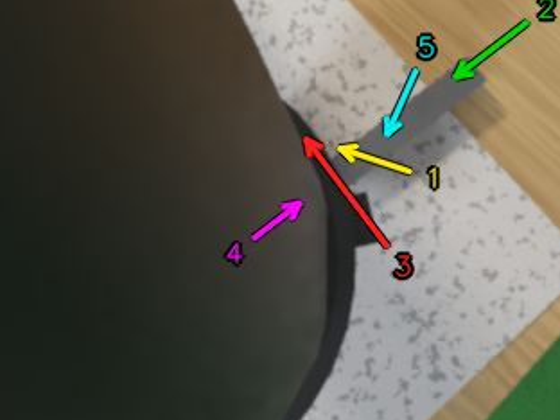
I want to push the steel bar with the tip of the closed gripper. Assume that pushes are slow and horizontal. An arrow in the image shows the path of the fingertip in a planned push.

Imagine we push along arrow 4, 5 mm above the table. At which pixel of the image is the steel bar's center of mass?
(385, 137)

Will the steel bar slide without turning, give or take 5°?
Yes
